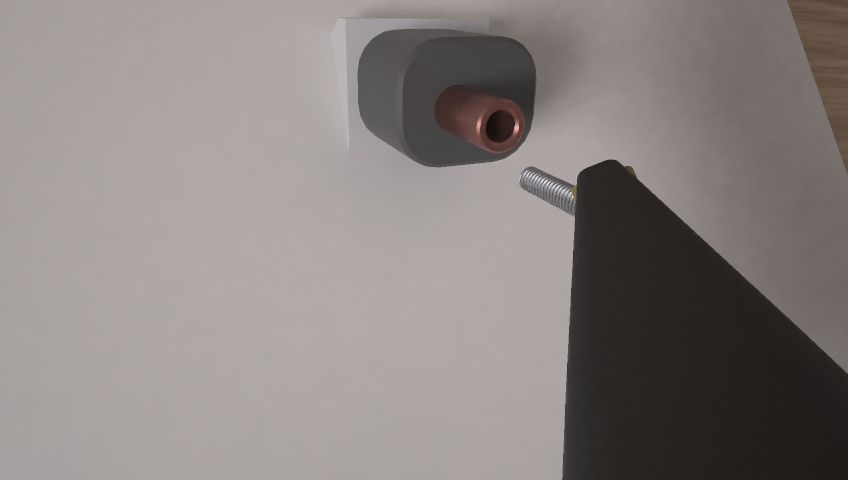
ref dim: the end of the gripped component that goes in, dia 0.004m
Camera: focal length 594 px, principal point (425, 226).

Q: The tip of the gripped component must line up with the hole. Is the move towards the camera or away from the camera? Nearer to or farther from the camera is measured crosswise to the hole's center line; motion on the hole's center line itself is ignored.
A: Towards
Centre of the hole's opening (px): (502, 127)
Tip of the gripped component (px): (528, 178)
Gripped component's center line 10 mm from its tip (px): (566, 197)
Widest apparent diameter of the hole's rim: 34 px
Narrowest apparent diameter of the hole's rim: 28 px
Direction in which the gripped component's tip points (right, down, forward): [-0.40, -0.34, 0.85]
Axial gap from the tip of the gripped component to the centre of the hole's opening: 7 mm
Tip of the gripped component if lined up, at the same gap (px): (526, 136)
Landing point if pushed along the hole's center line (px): (505, 166)
